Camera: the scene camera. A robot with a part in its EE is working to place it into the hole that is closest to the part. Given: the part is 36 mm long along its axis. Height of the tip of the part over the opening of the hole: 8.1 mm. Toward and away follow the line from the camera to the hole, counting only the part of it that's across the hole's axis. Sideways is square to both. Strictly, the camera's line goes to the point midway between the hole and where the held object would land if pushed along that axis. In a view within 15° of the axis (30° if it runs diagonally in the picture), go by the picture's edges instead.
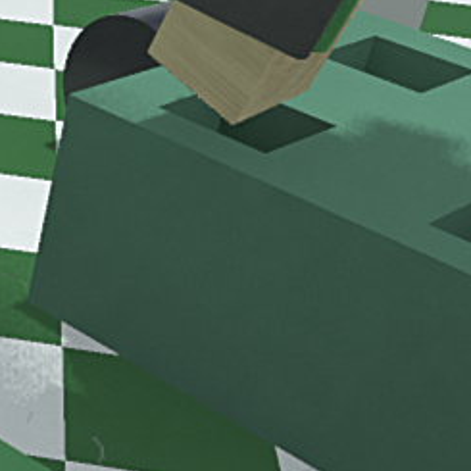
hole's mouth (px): (247, 116)
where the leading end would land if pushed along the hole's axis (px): (210, 131)
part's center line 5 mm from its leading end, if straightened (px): (234, 39)
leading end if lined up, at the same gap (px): (262, 61)
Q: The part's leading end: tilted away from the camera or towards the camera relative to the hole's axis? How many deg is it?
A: away, 14°
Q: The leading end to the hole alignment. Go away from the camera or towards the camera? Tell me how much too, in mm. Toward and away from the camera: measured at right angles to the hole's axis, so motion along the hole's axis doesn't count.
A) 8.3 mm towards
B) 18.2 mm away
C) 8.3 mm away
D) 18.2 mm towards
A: C
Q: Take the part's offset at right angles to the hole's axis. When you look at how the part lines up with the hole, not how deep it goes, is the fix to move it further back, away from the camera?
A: Yes
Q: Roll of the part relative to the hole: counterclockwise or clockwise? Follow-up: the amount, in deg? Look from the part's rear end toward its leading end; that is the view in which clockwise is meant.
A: clockwise, 1°
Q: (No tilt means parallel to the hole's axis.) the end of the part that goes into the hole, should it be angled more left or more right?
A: right
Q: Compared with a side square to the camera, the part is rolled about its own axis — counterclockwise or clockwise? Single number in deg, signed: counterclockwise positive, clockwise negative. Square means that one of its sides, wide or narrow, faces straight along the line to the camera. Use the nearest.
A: -25
